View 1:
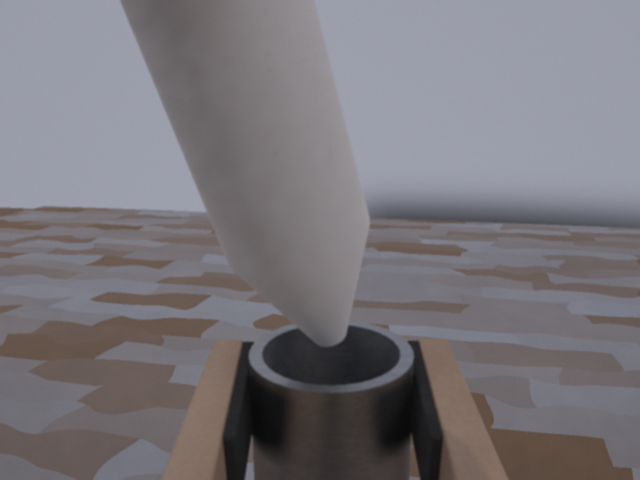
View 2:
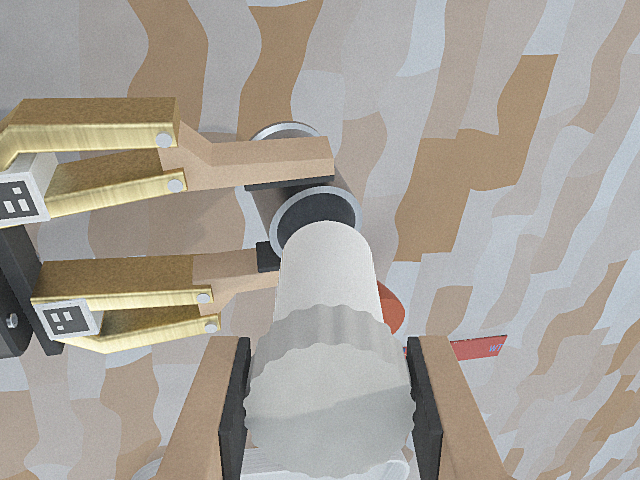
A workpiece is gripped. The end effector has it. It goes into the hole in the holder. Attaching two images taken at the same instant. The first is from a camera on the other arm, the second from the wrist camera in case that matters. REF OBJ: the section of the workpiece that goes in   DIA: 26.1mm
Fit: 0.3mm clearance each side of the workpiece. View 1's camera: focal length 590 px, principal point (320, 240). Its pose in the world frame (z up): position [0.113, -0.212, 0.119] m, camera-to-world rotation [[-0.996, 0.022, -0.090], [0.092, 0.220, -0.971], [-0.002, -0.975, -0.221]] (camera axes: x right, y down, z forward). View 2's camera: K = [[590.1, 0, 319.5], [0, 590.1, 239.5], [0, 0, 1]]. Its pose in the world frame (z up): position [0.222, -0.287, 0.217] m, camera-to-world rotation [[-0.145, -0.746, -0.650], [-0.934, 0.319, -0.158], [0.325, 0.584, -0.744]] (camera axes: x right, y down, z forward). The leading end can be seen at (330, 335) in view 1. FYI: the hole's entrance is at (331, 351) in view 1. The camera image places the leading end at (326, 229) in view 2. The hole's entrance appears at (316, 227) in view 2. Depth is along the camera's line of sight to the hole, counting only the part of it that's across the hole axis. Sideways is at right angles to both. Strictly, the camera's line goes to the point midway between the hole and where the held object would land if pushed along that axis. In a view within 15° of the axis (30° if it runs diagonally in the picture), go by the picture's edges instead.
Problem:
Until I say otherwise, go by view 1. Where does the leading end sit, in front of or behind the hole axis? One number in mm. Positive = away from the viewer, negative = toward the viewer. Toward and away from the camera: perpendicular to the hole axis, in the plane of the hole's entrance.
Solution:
2.5
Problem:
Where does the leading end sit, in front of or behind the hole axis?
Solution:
Behind
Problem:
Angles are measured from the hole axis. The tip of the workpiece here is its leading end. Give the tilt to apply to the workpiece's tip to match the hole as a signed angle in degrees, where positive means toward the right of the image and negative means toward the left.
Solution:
-14°
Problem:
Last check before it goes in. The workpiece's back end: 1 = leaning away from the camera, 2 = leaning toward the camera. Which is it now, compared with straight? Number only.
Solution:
2
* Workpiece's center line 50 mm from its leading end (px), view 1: (250, 92)
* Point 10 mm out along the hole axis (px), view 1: (330, 302)
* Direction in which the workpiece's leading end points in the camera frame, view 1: [0.25, 0.83, 0.50]
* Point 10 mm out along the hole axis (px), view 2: (326, 246)
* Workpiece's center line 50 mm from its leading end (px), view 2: (327, 312)
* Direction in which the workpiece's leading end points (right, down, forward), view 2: [0.00, -0.42, 0.91]
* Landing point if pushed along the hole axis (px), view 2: (324, 225)
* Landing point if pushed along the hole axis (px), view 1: (330, 345)
